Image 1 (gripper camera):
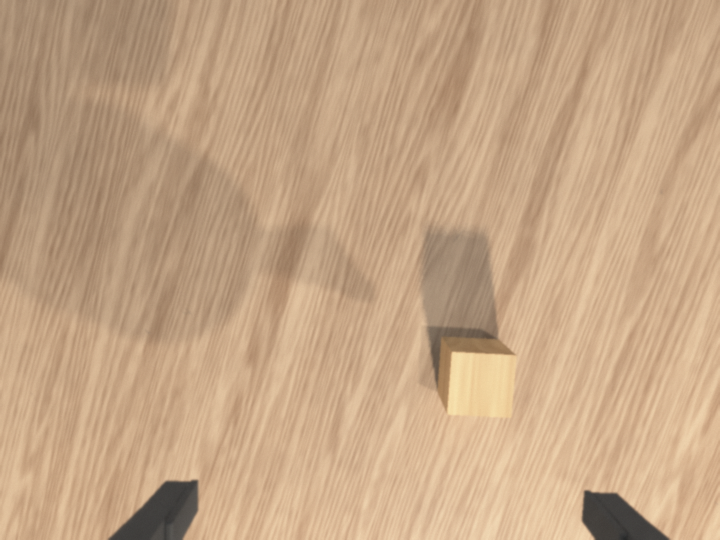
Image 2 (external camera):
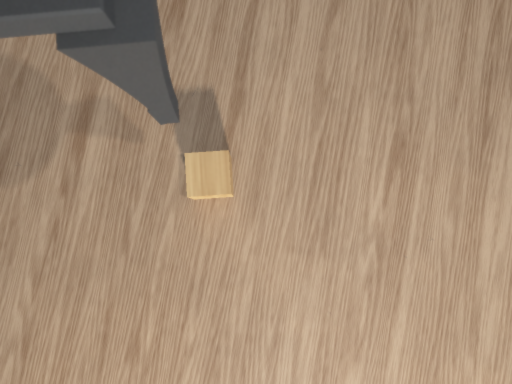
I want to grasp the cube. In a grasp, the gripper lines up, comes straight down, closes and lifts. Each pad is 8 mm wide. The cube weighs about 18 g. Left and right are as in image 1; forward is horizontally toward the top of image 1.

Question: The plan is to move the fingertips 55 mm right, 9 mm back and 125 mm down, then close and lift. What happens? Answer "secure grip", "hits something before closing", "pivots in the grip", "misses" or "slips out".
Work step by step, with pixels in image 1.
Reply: Open fingertips: (389, 374) and (581, 379)
Their height above the table: 23 mm
Way in: clear.
The fingers overlap it by 8 mm from their tips.
Width at the pads: 30 mm
Once gripped, the pads press on it head-on.
Weight: about 18 g
Center of mass: (474, 375), 1 mm horizontally from the middle of where it's gripped
The pads can hold that.
Answer: secure grip

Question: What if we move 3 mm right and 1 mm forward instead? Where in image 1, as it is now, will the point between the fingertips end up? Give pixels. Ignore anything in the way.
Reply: (402, 494)

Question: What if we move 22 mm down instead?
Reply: (386, 457)

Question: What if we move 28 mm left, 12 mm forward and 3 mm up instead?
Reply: (276, 459)

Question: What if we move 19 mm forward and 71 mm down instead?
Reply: (379, 350)

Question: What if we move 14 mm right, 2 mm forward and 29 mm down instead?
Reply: (430, 441)

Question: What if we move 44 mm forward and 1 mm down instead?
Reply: (391, 325)

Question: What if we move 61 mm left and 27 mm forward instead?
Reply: (143, 395)
